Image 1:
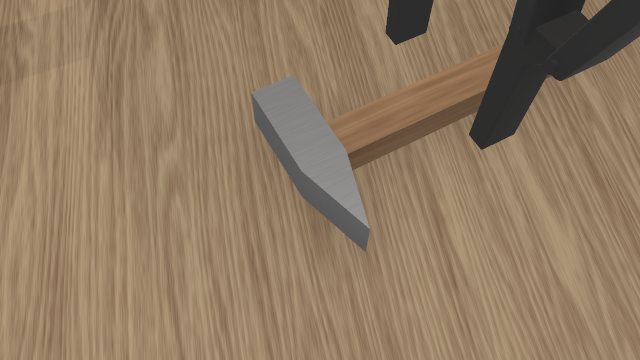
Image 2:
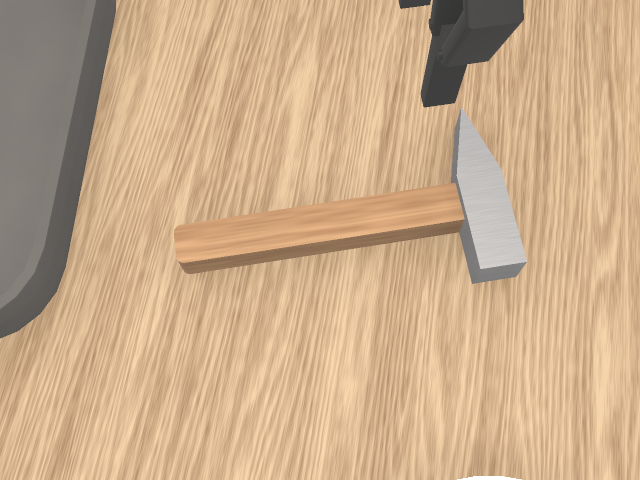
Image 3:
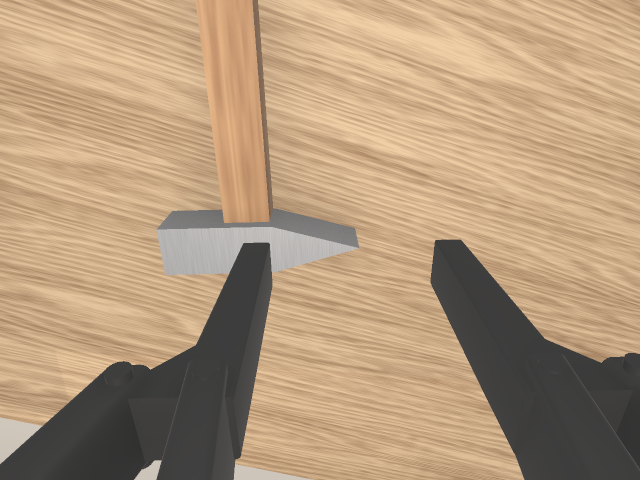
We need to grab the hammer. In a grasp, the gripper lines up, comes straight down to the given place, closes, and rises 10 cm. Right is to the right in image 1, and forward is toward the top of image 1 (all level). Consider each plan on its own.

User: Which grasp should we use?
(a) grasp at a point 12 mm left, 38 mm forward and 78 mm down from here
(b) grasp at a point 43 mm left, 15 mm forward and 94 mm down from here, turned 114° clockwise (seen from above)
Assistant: (b)

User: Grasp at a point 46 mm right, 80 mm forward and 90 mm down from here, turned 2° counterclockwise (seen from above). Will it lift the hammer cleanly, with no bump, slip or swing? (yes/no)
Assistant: no

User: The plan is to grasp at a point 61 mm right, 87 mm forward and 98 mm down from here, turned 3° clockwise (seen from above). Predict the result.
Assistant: It swings in the fingers, since they grip too far from its center of mass.

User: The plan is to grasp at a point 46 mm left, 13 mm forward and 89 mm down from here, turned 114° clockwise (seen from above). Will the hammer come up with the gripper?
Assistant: Yes.

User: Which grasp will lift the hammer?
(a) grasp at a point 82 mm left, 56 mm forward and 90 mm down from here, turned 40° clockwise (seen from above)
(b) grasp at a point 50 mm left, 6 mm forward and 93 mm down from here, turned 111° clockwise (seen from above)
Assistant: (b)
